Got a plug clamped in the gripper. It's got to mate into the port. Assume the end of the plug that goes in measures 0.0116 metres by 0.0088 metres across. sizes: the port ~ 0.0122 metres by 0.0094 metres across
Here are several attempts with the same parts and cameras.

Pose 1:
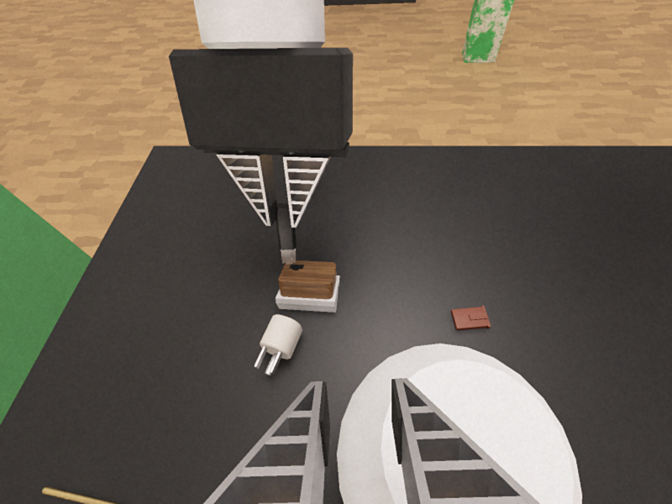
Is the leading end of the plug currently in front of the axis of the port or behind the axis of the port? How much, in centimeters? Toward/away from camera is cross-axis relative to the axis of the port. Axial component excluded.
behind, 0.31 cm

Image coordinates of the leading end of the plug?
(289, 260)

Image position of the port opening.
(296, 266)

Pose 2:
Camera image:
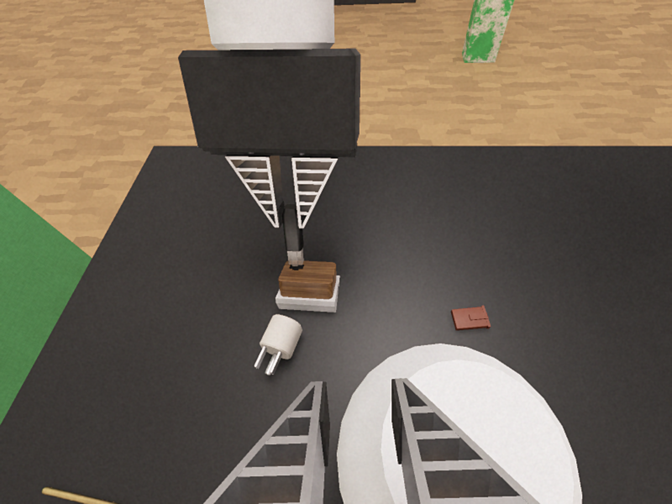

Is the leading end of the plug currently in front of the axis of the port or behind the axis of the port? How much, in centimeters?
0.00 cm

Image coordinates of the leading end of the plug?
(296, 262)

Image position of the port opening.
(296, 266)

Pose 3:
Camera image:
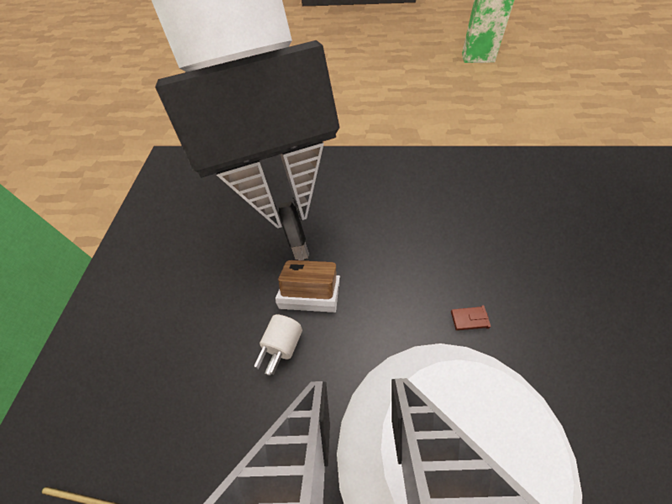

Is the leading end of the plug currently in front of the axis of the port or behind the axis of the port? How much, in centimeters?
behind, 1.27 cm

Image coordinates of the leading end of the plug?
(302, 257)

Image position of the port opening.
(296, 266)

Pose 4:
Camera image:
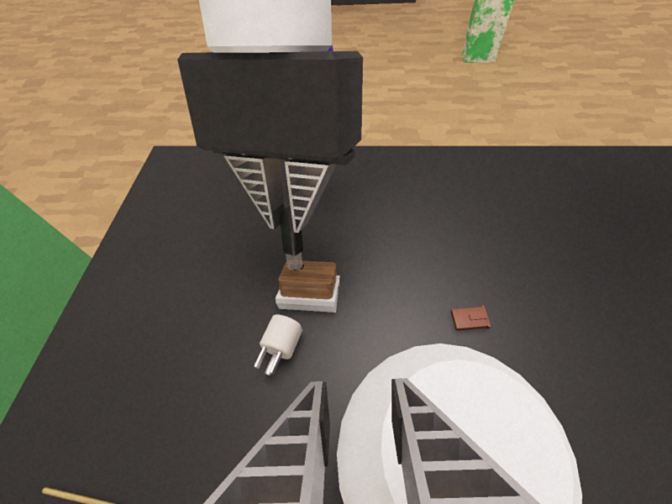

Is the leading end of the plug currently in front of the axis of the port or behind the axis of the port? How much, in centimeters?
in front, 0.43 cm

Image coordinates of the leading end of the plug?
(294, 267)

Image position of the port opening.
(296, 266)

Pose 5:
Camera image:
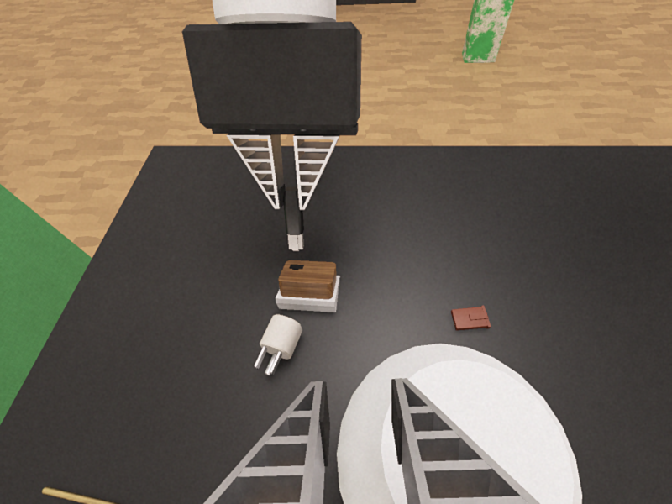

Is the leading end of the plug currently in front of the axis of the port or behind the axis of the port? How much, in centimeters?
behind, 0.52 cm

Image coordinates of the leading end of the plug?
(296, 247)

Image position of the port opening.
(296, 266)

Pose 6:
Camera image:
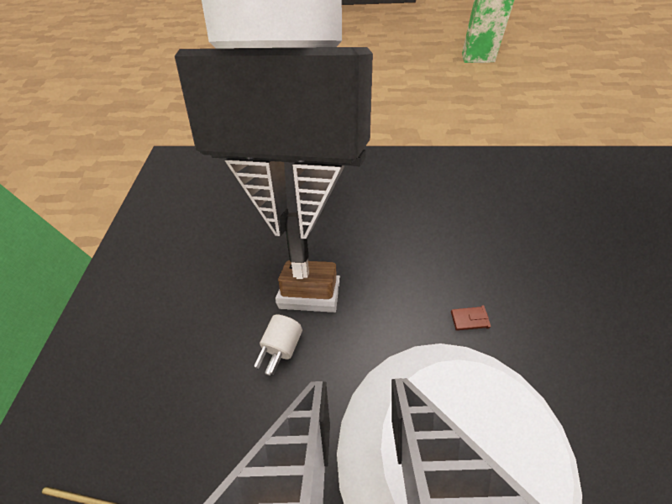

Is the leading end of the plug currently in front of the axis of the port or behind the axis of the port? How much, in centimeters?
in front, 2.10 cm

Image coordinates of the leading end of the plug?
(301, 275)

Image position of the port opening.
(296, 266)

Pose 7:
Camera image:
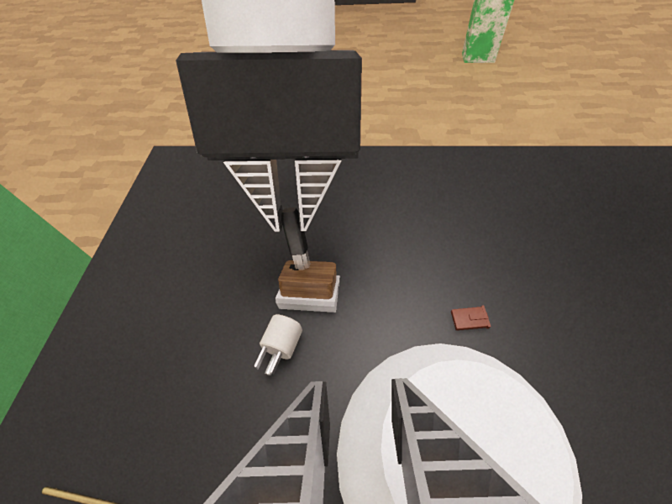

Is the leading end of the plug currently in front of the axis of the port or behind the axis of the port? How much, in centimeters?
in front, 0.59 cm

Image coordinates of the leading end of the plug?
(303, 266)

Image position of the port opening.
(296, 266)

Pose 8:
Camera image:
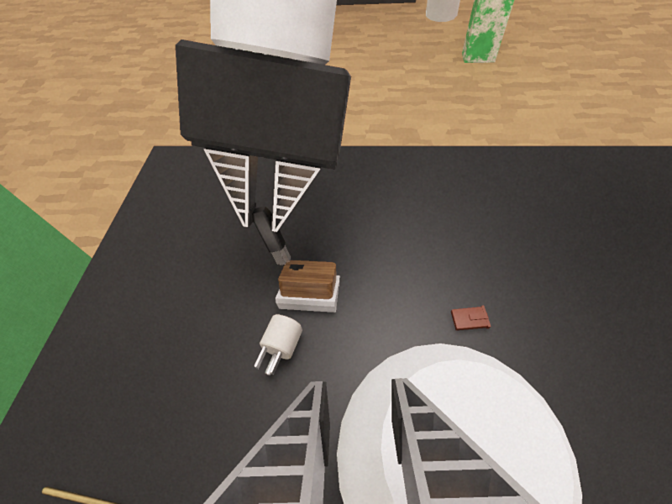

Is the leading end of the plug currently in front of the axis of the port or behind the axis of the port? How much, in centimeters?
behind, 0.53 cm

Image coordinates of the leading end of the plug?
(284, 261)

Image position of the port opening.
(296, 266)
